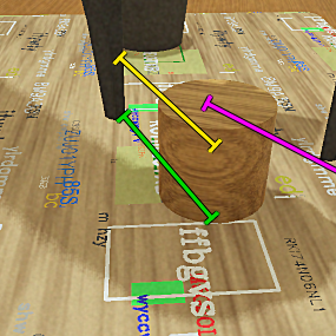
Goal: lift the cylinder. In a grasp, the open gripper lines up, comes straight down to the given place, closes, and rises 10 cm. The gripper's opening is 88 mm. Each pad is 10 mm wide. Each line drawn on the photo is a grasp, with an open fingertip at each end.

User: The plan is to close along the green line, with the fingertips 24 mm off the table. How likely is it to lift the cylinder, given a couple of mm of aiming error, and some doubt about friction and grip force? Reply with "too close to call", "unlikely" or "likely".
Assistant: unlikely
